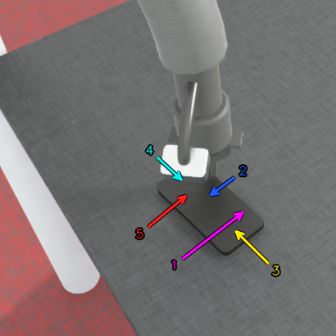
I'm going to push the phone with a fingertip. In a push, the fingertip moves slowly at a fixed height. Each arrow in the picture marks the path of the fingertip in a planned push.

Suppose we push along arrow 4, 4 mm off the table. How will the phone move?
It slides along with almost no turn.
